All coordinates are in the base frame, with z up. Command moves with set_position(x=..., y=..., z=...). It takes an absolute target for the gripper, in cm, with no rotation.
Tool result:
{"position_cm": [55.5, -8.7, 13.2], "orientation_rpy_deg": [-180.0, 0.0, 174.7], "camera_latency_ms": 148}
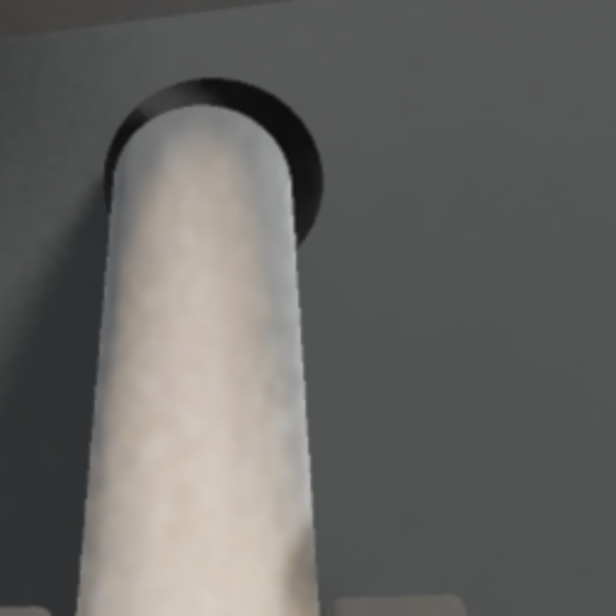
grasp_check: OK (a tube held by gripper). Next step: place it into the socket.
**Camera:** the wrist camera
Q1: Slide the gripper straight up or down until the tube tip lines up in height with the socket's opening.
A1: set_position(x=55.5, y=-8.7, z=13.0)
